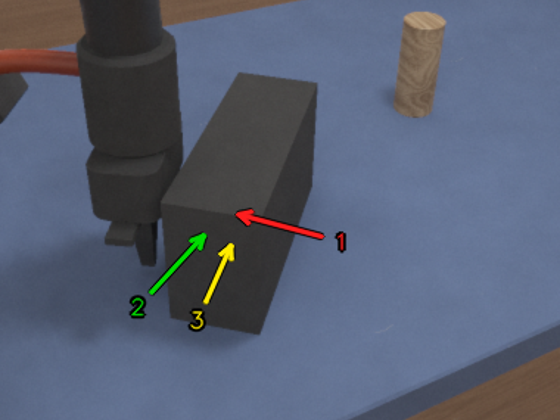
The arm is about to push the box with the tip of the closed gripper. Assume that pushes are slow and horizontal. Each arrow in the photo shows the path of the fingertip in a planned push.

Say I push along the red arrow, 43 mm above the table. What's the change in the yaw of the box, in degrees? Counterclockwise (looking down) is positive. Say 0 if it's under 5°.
-17
